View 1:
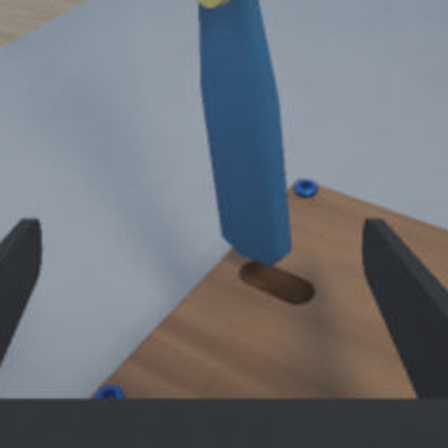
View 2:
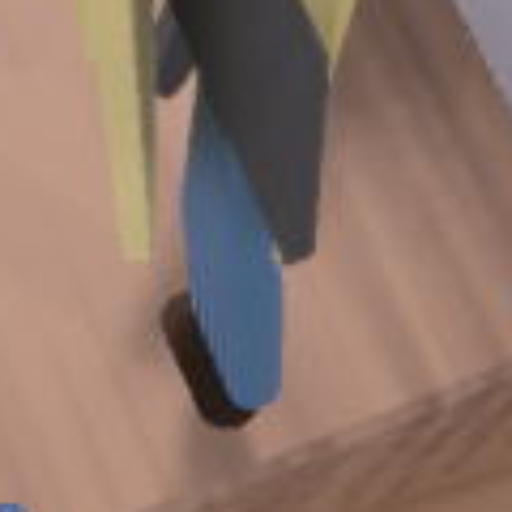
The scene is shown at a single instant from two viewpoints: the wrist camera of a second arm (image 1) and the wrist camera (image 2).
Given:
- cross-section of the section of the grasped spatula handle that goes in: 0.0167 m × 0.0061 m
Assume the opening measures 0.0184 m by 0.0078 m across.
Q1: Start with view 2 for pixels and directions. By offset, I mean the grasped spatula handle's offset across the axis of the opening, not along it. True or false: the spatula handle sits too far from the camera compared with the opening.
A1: False
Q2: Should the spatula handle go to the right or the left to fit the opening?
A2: It should go to the left.
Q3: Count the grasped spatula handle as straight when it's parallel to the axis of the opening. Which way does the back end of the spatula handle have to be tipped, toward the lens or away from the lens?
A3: Away from the lens
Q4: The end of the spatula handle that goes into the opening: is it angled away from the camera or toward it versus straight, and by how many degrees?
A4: Away from the camera, 4°
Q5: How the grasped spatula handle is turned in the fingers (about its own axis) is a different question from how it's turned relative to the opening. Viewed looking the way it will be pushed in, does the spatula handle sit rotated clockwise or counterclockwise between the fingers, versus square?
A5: counterclockwise
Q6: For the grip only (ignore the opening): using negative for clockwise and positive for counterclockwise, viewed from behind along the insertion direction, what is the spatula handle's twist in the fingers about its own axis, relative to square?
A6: 22°
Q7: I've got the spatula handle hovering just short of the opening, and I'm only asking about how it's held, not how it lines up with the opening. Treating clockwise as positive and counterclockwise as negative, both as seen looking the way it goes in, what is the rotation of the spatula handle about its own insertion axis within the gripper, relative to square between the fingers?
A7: -22°
